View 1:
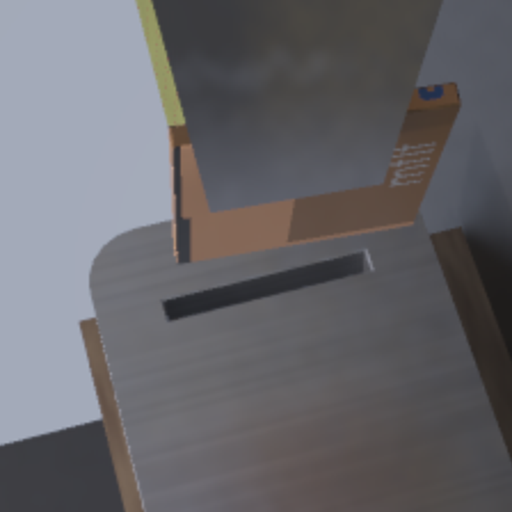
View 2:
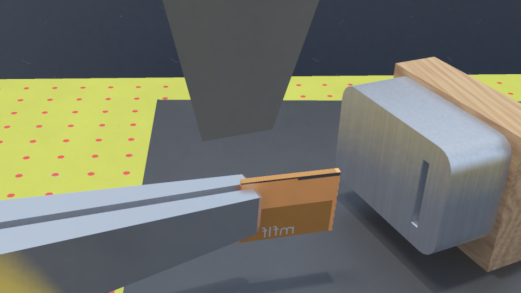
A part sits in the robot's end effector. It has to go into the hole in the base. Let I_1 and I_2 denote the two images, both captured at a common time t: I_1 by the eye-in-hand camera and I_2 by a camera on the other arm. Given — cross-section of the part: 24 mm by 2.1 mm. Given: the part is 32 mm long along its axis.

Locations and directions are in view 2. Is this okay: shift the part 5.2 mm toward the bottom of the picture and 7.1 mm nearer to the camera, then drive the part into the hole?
Not yet. Tilt the part's tail end 7 degrees toward the bottom of the picture and 9 degrees nearer to the camera, pivoting on its leading end. Roll it 4 degrees anticlockwise, as seen from its tail end. Then make that move, and push it straight in.
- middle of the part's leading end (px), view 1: [294, 235]
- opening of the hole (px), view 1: [268, 284]
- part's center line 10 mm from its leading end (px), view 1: [300, 202]
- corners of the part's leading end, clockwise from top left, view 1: [173, 245], [407, 206], [412, 225], [177, 265]
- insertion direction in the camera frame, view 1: [-0.04, 0.46, 0.89]
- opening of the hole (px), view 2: [419, 194]
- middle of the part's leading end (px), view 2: [335, 199]
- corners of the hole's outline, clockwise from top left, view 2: [423, 160], [428, 164], [416, 226], [411, 222]
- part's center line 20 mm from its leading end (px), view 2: [276, 207]
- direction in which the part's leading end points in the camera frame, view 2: [0.97, -0.10, 0.24]
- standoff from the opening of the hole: 27.2 mm
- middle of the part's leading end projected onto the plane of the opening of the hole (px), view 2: [403, 182]
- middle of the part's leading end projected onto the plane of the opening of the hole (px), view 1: [292, 348]
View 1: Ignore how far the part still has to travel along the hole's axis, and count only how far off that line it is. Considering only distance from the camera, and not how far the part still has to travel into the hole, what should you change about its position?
Move it farther from the camera
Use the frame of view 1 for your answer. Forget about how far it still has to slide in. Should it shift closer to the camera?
No
